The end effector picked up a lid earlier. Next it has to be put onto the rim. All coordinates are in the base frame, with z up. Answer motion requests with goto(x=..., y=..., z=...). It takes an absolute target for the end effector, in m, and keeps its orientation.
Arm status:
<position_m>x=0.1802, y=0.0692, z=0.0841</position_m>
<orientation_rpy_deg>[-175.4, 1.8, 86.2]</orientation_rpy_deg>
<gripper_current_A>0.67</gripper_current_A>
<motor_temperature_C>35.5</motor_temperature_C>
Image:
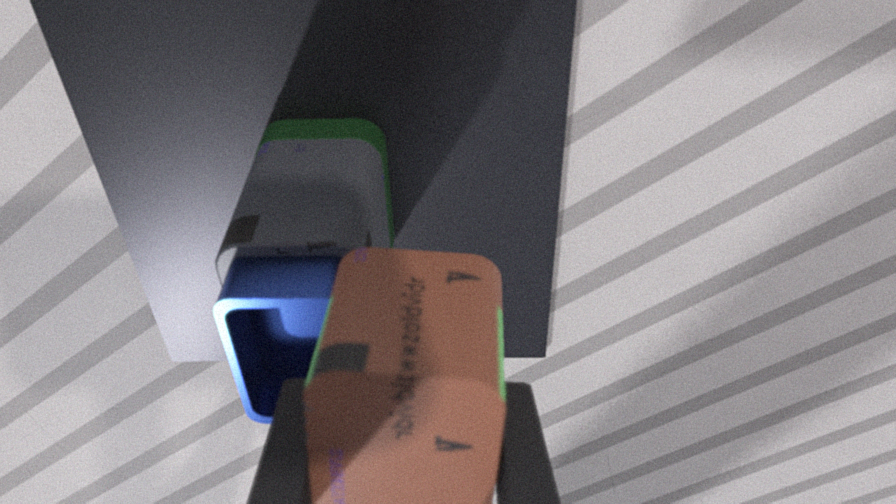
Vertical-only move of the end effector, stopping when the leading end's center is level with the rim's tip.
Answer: goto(x=0.1802, y=0.0692, z=0.0815)
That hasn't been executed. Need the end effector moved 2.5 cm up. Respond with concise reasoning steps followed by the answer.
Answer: Now at x=0.1802, y=0.0692, z=0.0841
Move by x=0.0000, y=0.0000, z=0.0250
x: 0.1802 + 0.0000 = 0.1802
y: 0.0692 + 0.0000 = 0.0692
z: 0.0841 + 0.0250 = 0.1091
Answer: goto(x=0.1802, y=0.0692, z=0.1091)
